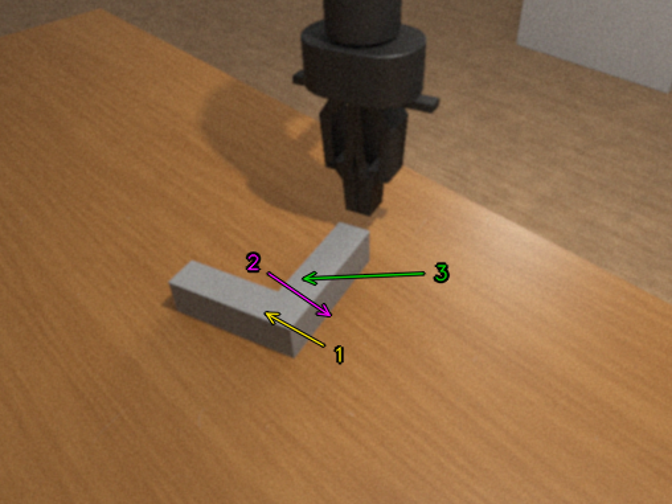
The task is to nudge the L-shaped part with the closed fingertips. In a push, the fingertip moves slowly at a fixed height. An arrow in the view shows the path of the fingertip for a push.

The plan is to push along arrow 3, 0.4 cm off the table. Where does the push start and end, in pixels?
From [423, 273] to [304, 278]

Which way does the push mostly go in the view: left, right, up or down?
left

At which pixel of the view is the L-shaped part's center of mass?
[282, 292]

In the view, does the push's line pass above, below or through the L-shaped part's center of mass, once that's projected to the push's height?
Above it

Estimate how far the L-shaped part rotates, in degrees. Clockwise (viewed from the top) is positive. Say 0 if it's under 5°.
-30
